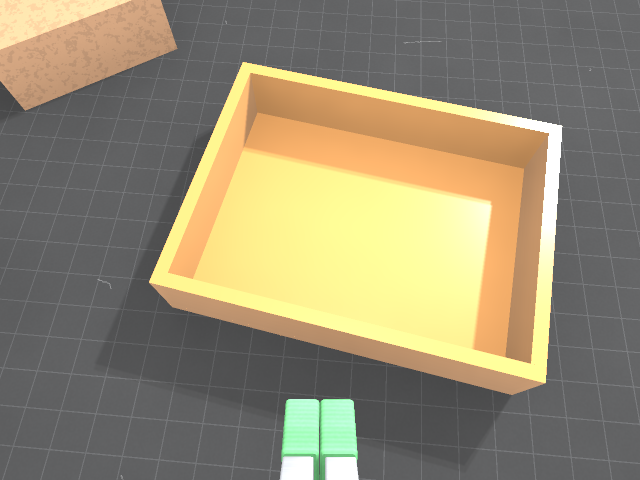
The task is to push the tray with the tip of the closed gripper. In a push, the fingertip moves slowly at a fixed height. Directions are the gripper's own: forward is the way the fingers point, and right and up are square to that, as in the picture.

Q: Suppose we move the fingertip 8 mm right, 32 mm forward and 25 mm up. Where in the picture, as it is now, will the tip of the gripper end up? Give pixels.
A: (348, 280)

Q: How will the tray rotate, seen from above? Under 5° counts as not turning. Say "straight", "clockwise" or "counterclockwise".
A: straight
